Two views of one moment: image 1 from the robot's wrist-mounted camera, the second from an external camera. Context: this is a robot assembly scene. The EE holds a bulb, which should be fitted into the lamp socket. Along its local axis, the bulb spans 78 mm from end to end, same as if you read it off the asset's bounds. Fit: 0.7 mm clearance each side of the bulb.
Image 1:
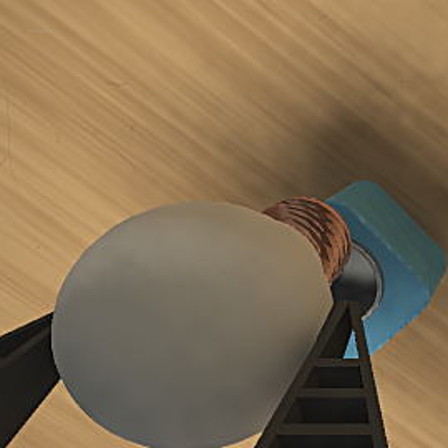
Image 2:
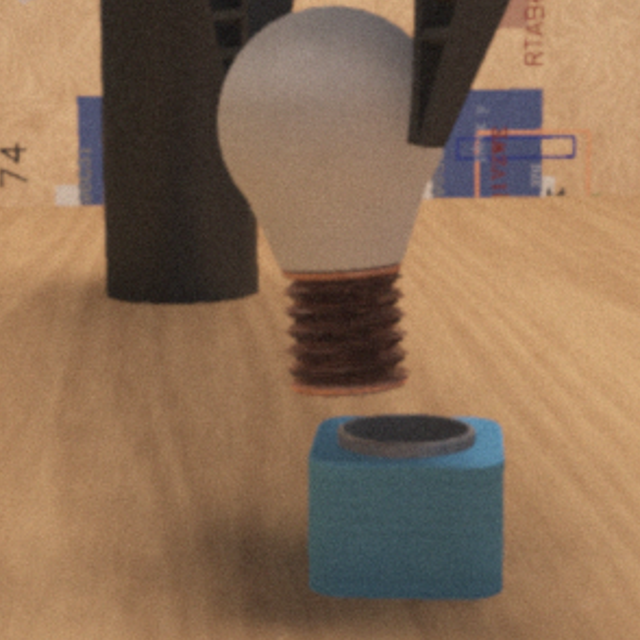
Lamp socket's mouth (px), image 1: (333, 283)
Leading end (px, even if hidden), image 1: (307, 240)
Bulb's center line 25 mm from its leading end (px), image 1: (270, 270)
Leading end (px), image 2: (349, 386)
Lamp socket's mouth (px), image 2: (406, 428)
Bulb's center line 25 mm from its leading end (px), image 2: (341, 268)
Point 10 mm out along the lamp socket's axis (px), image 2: (406, 383)
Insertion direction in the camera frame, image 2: [0.02, 0.98, 0.20]
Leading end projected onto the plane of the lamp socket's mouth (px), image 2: (349, 442)
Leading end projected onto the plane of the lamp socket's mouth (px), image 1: (324, 227)
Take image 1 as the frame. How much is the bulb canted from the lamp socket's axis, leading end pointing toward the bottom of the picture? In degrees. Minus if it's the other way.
1
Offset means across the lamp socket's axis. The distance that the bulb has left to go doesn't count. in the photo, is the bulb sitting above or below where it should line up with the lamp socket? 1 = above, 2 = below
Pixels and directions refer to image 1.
1
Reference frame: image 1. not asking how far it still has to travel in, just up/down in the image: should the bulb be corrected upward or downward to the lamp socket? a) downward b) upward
a
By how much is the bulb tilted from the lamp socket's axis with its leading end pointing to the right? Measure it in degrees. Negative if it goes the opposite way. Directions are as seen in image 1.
-4
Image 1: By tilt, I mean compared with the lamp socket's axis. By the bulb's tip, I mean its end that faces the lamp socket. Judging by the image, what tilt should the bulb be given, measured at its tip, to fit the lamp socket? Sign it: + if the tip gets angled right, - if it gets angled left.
4°
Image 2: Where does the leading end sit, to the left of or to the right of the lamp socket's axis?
Left
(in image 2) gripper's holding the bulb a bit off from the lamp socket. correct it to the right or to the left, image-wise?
to the right
